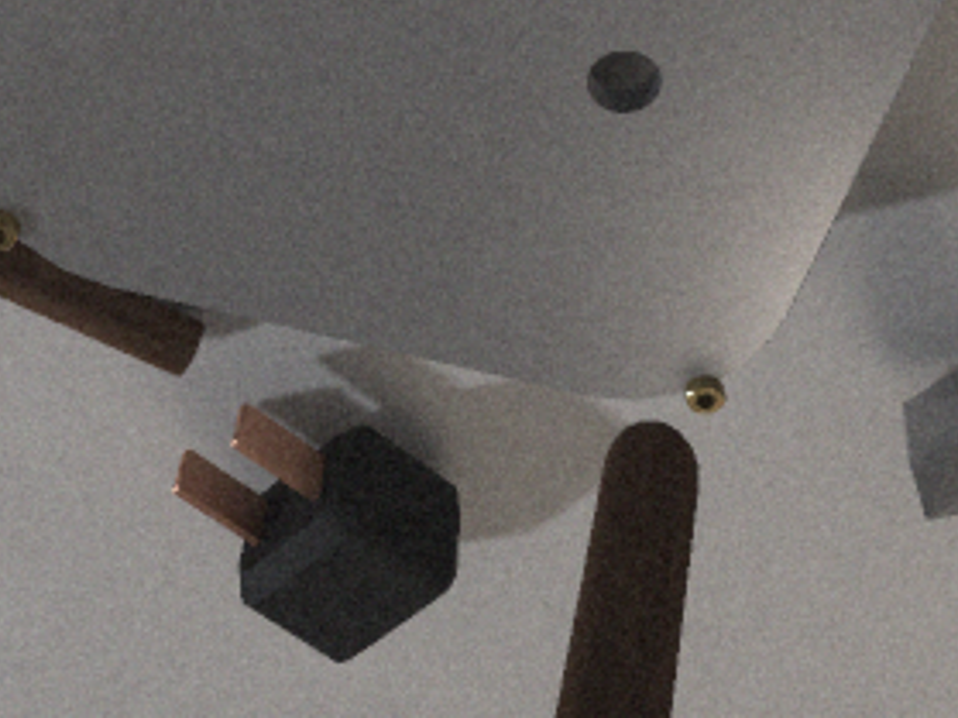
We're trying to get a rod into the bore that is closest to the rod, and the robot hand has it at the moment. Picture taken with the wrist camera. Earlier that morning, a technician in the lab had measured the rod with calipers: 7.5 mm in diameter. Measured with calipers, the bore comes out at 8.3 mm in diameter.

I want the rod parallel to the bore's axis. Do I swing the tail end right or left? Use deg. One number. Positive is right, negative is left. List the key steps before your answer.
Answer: Tip at (657, 434)
20 mm back along its center line: (617, 688)
If it were straight, that would be at (684, 695)
The difference has a component of 65.2 px left
At about 14.82 px/mm, that's 65.2 / 14.82 = 4.4 mm
Its tail end leans asin(4.4 / 20) = 13° that way, so its tip points right
Answer: 13
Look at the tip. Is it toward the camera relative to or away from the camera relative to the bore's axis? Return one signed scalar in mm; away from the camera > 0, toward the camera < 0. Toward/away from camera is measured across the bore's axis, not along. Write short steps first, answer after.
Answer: Tip at (657, 434), bore at (624, 82)
Gap along the axis ≈ 43.0 mm
Pushed straight in, it lands at (623, 90)
Its miss has a component of 8.1 px away from the camera
Scale that way ≈ 7.49 px/mm
Offset = 8.1 / 7.49 = 1.1 mm
Answer: 1.1
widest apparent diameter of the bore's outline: 76 px
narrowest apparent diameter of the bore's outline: 62 px
